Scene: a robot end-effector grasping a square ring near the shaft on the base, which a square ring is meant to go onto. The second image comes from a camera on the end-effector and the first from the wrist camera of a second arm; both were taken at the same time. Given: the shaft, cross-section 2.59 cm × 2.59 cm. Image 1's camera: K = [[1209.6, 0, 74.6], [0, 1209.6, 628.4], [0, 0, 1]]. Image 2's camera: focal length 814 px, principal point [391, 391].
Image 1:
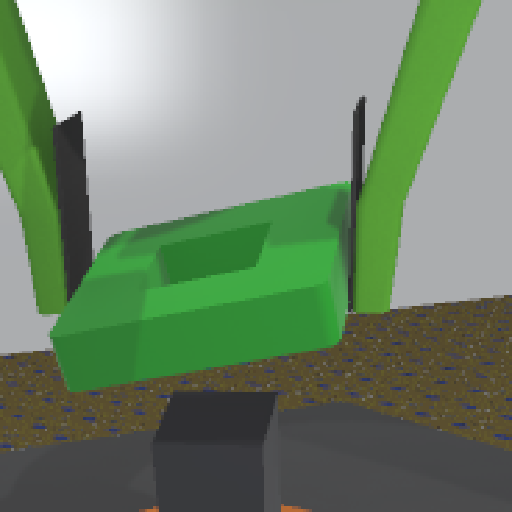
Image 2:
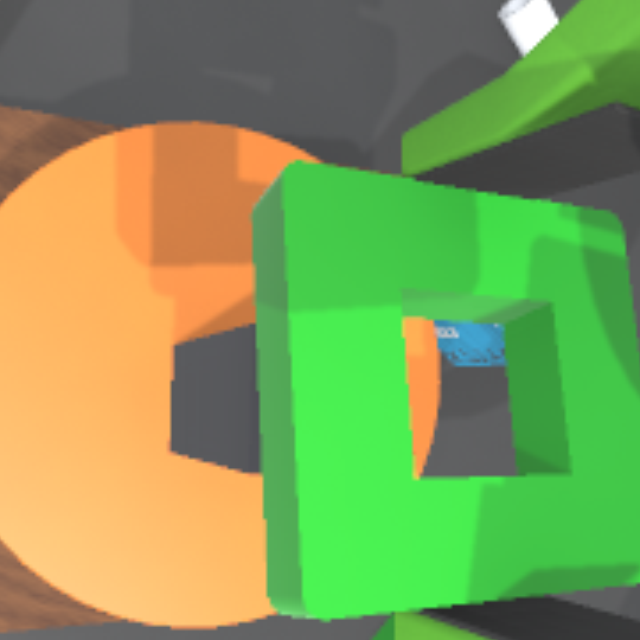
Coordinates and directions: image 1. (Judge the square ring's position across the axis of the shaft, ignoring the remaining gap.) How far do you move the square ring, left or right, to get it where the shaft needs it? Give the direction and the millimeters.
2.1 mm left
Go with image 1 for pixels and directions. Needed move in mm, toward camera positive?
12.2 mm
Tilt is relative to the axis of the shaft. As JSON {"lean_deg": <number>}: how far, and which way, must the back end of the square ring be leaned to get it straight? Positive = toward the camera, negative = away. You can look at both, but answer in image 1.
{"lean_deg": 2}
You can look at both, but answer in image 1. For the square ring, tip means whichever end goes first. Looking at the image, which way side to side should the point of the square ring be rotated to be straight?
Left
